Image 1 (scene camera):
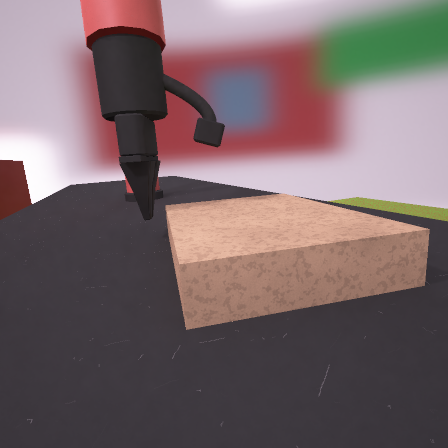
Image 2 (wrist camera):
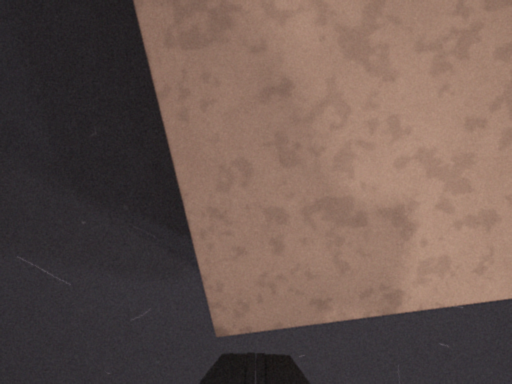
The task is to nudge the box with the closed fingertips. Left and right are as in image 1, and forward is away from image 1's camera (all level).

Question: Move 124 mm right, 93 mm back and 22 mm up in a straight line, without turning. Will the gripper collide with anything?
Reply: Yes
